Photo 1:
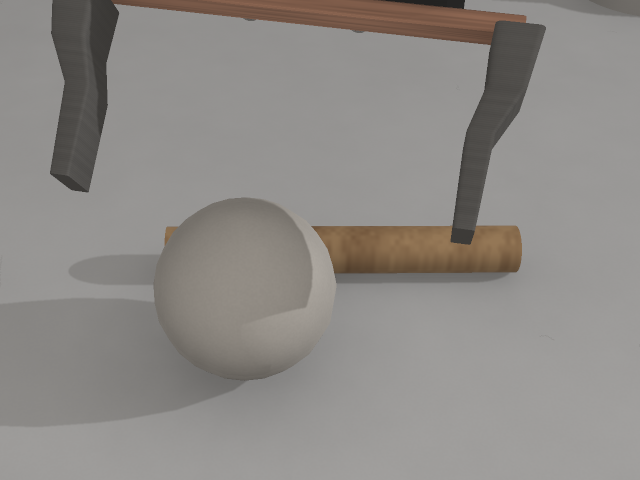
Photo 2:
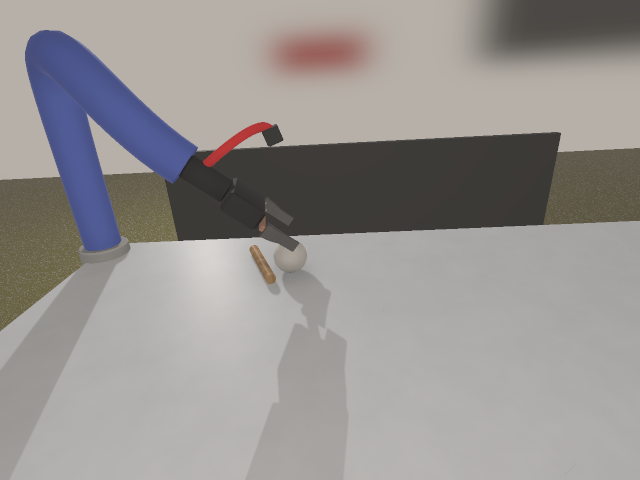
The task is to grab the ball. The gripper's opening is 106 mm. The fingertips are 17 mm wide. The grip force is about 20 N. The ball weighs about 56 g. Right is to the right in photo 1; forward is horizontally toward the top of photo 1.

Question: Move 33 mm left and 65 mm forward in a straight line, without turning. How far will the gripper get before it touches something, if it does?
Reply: All the way
